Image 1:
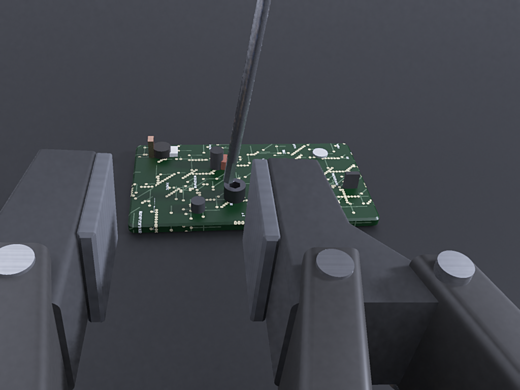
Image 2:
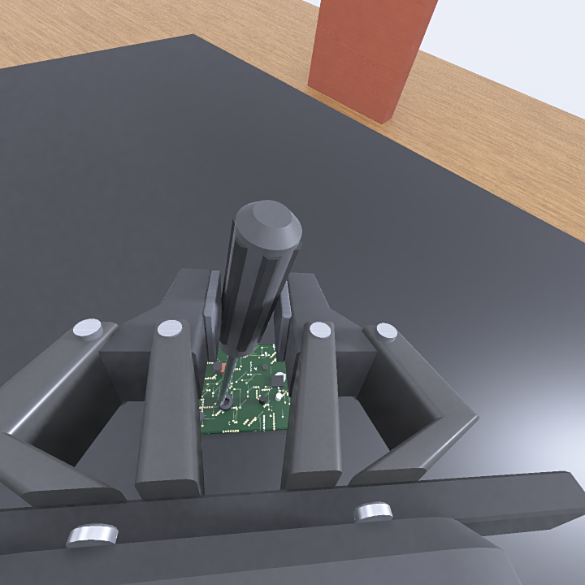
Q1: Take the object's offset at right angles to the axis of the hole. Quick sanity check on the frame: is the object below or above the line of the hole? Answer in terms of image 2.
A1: Below

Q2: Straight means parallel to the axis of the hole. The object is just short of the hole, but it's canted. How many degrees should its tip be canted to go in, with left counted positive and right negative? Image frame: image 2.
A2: -8°

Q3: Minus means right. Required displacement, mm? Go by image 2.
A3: -2.8 mm
